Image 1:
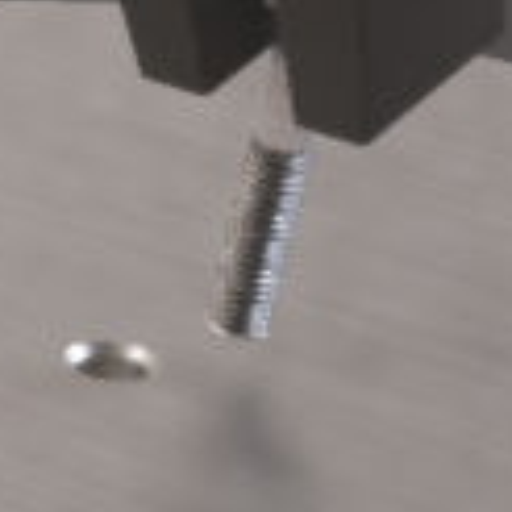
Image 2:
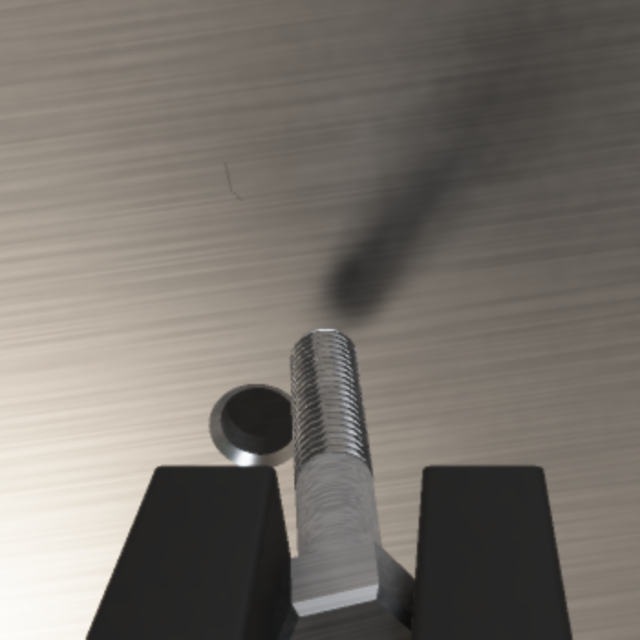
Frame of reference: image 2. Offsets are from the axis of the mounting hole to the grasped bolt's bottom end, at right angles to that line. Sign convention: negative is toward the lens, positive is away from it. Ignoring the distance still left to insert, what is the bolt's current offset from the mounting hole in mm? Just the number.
-9

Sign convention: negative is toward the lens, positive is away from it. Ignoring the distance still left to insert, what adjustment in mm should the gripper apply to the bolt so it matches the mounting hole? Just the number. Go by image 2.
9

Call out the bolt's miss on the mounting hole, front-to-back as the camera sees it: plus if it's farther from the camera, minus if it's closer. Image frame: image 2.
-9 mm

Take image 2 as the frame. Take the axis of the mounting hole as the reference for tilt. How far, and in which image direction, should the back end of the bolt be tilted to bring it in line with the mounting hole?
7.9° to the left

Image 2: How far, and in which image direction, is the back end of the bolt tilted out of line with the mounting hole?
7.9° to the right

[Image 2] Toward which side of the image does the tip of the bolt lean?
Left

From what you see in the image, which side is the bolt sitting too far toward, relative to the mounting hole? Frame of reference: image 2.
The right
